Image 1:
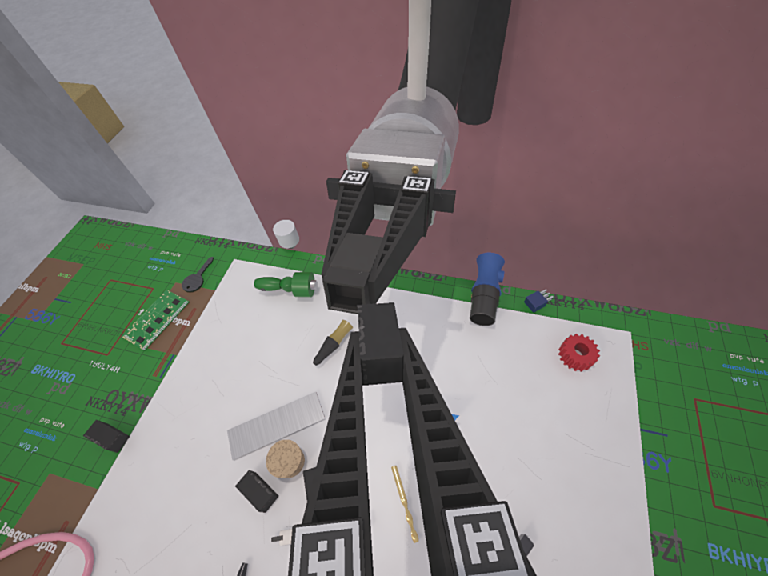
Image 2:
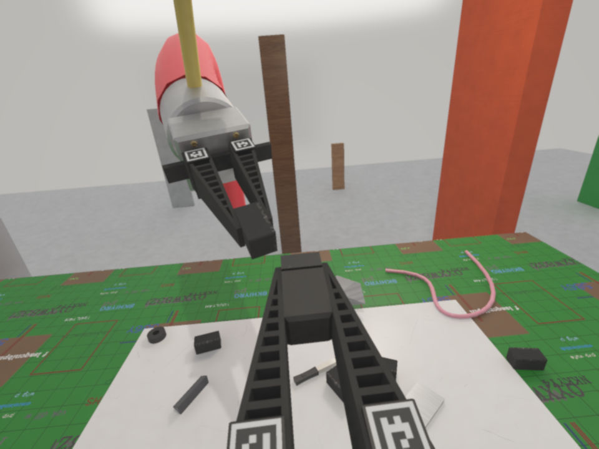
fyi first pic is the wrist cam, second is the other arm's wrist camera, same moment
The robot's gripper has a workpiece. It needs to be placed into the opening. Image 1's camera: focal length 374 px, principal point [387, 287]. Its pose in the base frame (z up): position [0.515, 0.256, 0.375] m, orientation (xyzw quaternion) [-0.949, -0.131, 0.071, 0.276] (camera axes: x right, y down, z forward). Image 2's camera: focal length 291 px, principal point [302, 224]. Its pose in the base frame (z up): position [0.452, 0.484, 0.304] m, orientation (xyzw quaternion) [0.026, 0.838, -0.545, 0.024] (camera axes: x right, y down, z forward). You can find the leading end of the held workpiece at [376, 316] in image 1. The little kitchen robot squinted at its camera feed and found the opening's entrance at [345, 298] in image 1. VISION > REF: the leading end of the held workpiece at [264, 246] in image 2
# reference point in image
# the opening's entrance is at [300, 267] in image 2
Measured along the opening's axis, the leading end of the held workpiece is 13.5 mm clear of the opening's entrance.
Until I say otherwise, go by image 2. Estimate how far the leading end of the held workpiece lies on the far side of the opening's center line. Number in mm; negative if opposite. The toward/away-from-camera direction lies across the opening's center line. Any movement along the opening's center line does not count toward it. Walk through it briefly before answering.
Image 2: tip at [264, 246], opening at [300, 267]
Image 1: tip at [376, 316], opening at [345, 298]
Let g be the gap along the axis, d the offset away from image 2's camera, and s the offset to the right in image 2
s ≈ -20.5 mm
In image 2 it looks 15.1 mm out along the axis: 0.7 g - 0.71 d - 0.06 s = 15.1
In image 1 it looks 1.8 mm out along the axis: 0.77 g + 0.58 d + 0.25 s = 1.8
Solving: g = 13.6 mm, d = -6.1 mm
Answer: -6.1
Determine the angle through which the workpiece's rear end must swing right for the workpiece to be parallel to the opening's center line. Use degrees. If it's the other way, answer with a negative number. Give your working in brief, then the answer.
Tip at [264, 246]
30 mm back along its center line: [248, 216]
If it were straight, that would be at [264, 218]
The difference has a component of 14.9 px left
At about 1.51 px/mm, that's 14.9 / 1.51 = 9.9 mm
Its rear end leans asin(9.9 / 30) = 19° that way, so its tip points right
Answer: 19
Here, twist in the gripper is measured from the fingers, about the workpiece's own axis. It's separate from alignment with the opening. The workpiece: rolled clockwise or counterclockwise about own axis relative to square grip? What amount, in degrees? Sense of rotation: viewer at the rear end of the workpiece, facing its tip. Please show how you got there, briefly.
Across its tip, its midline runs from [251, 250] to [276, 242]
Square in the fingers, that would run from [251, 250] to [276, 242]
So it's rolled about 0°
Answer: 0°
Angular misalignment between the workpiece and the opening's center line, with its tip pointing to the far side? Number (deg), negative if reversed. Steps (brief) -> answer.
Tip at [264, 246]
30 mm back along its center line: [248, 216]
If it were straight, that would be at [264, 218]
The difference has a component of 4.3 px to the near side
At about 1.24 px/mm, that's 4.3 / 1.24 = 3.5 mm
Its rear end leans asin(3.5 / 30) = 7° that way, so its tip points to the far side
Answer: 7
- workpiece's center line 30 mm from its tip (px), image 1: [382, 366]
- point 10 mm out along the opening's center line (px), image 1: [338, 313]
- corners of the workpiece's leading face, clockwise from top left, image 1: [358, 304], [392, 302], [392, 327], [360, 329]
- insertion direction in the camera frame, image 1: [0.23, -0.69, 0.68]
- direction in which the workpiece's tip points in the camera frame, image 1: [-0.10, -0.61, 0.79]
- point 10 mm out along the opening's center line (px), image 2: [299, 255]
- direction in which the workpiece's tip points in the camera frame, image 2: [0.42, 0.62, -0.66]
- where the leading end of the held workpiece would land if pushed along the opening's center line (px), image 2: [263, 262]
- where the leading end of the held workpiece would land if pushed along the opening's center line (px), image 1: [383, 295]
